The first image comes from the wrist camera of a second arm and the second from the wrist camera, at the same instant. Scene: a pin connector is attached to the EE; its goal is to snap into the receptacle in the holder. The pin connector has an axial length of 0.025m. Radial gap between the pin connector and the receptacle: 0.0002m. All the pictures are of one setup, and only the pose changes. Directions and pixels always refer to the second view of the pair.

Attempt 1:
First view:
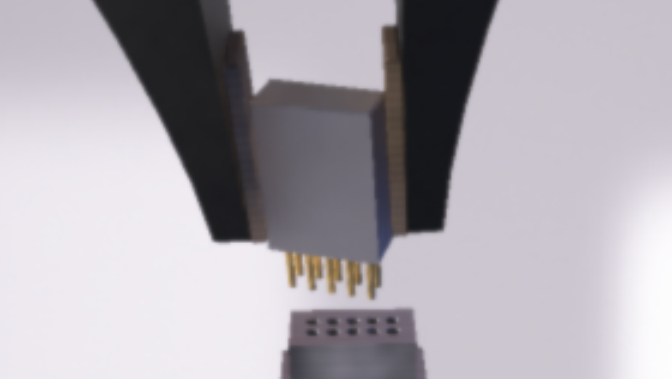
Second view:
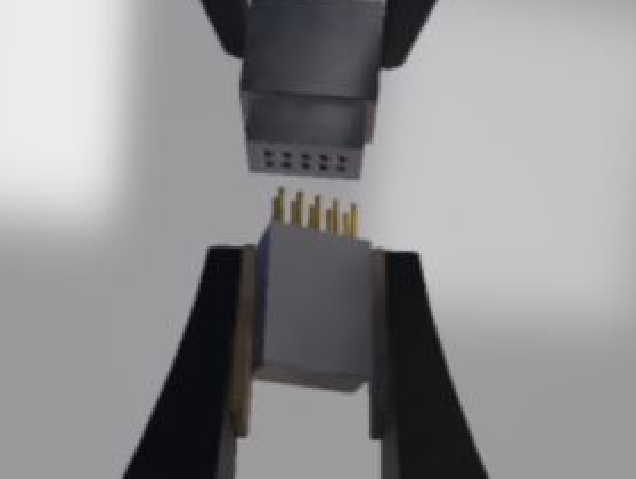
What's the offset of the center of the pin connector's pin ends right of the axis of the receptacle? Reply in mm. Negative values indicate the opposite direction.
2.0
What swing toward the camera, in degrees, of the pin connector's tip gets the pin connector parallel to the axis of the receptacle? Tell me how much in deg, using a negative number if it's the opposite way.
6
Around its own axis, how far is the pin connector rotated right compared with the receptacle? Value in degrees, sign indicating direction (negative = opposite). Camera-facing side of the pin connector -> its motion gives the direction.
19
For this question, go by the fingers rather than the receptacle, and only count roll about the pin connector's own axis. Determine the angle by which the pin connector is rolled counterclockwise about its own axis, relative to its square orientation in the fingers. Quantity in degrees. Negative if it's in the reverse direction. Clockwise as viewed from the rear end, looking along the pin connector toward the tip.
-19
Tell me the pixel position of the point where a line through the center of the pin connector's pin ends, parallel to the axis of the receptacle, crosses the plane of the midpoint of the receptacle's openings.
(319, 157)

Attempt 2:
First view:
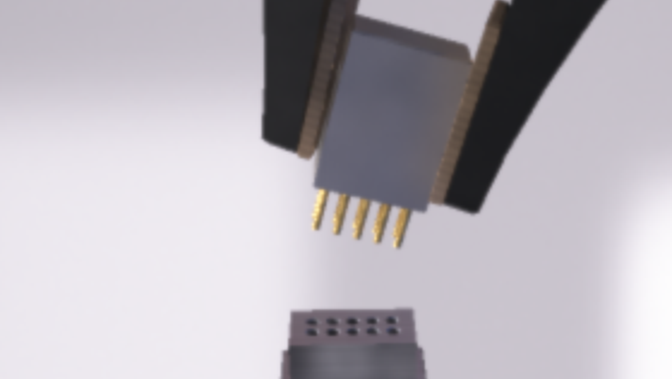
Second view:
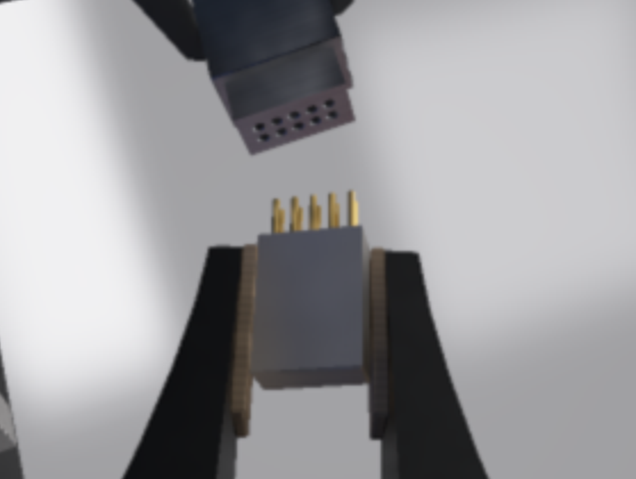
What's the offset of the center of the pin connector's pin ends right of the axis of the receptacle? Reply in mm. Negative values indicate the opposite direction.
-0.6
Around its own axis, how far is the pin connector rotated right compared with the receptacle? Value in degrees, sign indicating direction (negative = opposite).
-1
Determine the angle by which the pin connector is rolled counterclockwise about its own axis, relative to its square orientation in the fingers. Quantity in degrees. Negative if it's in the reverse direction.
14
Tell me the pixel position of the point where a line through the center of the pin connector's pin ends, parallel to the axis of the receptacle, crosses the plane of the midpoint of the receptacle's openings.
(294, 128)

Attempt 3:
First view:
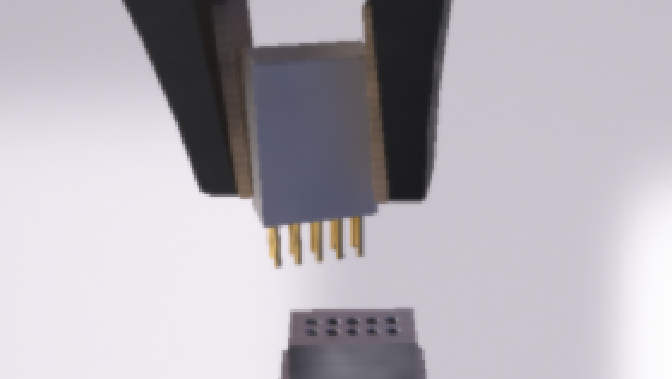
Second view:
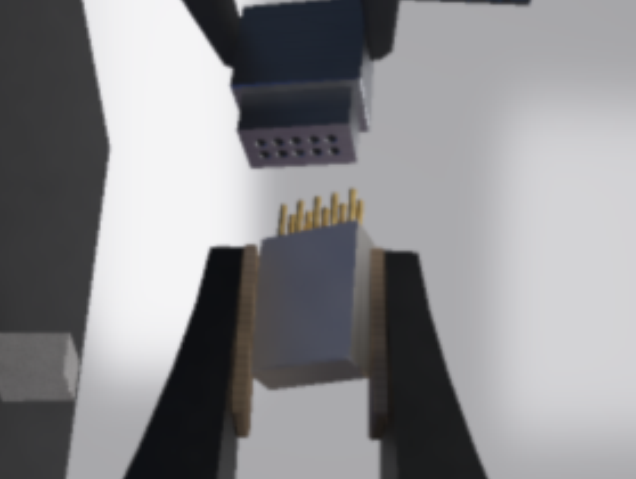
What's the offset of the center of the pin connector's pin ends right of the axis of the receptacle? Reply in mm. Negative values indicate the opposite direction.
4.0
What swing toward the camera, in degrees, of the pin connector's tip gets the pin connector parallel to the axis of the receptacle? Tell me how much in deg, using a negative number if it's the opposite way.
0
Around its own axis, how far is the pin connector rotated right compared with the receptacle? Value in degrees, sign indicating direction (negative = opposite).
-15
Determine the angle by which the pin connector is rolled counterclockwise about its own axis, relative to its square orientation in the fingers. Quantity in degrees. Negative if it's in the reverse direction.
26
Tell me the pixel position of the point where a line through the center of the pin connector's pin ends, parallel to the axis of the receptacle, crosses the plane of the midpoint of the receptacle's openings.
(326, 144)

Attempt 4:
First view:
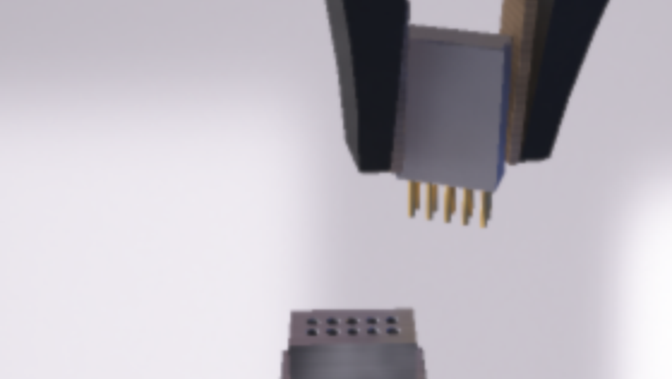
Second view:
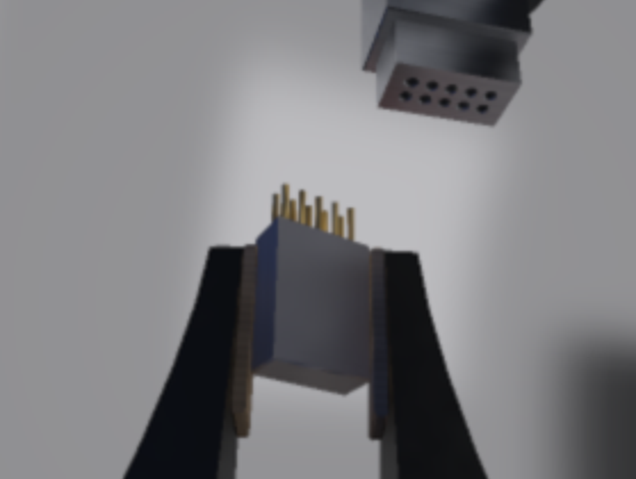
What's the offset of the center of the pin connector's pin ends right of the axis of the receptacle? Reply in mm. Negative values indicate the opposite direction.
-17.6
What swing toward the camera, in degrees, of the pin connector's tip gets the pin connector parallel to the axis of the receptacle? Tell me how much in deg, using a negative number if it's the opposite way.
0
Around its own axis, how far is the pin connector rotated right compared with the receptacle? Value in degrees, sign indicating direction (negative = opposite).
19
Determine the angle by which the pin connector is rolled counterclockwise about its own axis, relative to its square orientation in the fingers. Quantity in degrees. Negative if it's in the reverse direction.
-30
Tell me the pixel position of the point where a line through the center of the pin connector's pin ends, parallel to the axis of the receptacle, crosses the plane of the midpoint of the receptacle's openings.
(314, 155)

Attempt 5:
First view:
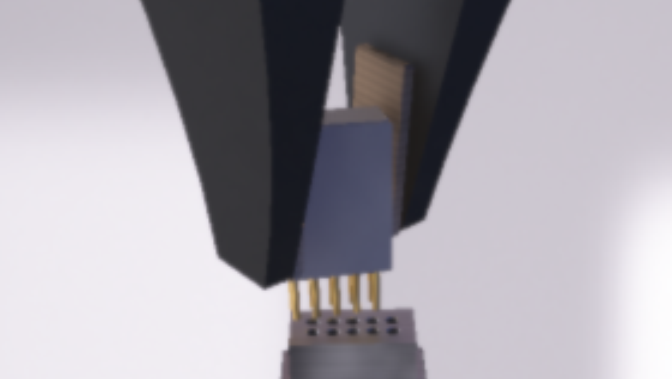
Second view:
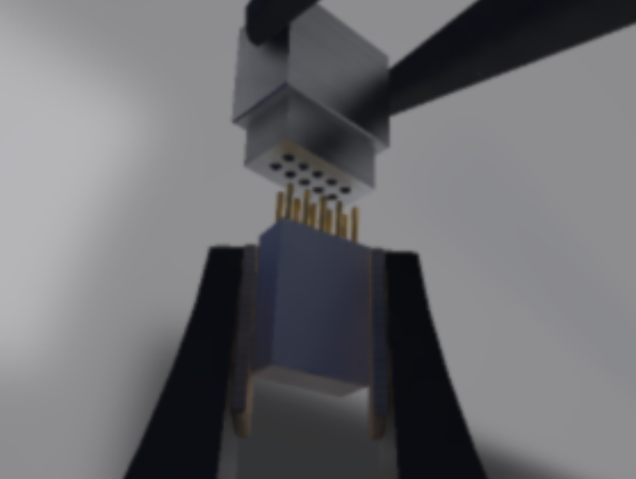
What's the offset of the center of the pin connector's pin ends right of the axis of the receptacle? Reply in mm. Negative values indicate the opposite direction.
1.1
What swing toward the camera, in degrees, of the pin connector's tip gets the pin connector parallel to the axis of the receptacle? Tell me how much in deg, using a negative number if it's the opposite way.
-2
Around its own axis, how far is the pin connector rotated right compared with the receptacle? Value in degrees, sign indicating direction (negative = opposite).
-11
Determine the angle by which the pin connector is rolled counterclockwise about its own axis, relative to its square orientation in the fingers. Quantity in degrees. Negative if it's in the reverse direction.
-31
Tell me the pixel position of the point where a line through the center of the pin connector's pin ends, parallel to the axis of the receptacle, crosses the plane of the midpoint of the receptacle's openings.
(318, 187)

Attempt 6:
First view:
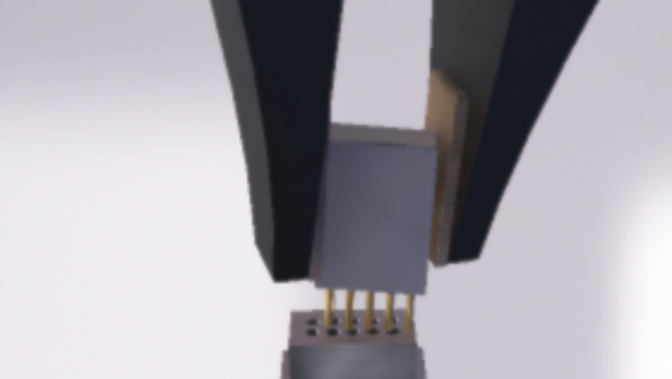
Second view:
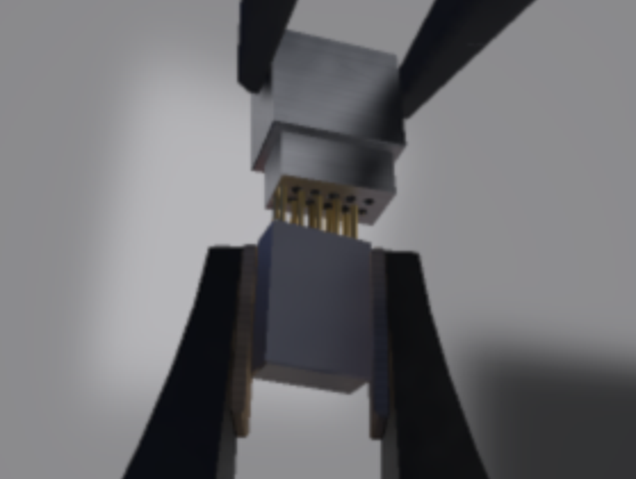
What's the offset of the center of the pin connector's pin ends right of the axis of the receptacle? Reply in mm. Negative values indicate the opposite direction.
-2.0
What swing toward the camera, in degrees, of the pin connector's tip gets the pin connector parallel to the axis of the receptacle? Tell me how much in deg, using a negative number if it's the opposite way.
-1
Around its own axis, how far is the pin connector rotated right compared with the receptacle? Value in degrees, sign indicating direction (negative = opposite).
4
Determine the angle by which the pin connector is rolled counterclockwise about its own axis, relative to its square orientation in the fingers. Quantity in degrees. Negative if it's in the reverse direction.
-22
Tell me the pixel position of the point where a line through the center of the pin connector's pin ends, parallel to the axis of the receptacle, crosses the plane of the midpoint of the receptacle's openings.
(315, 198)
